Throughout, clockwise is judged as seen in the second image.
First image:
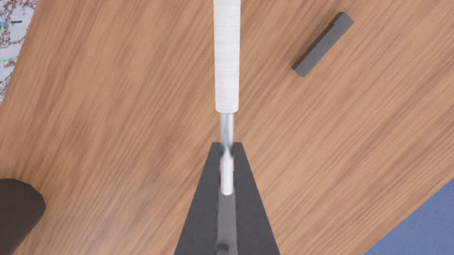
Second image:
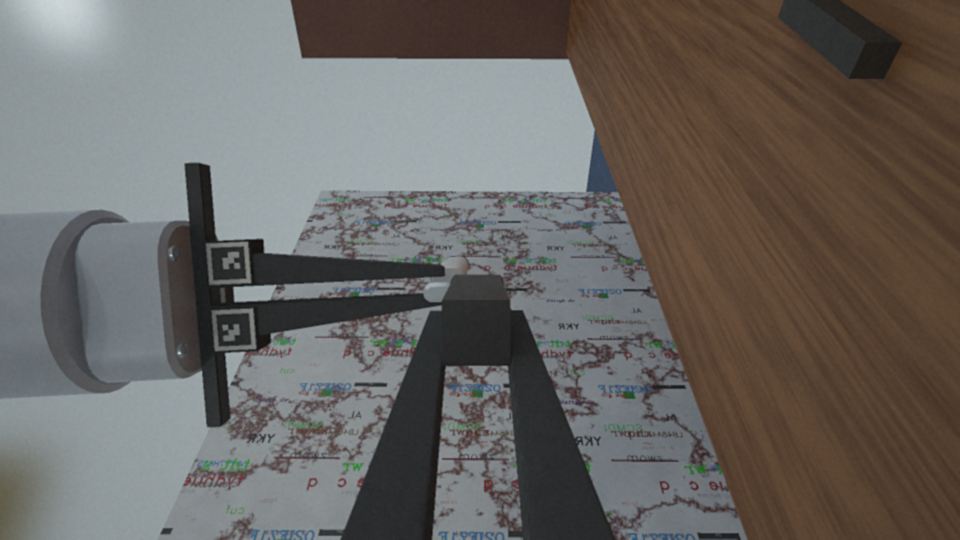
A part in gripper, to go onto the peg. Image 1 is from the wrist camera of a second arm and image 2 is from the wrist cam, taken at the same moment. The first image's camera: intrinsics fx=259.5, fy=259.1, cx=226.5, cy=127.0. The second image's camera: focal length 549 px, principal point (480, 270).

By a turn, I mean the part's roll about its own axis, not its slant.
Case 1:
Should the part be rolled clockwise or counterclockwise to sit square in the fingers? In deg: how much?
0 degrees
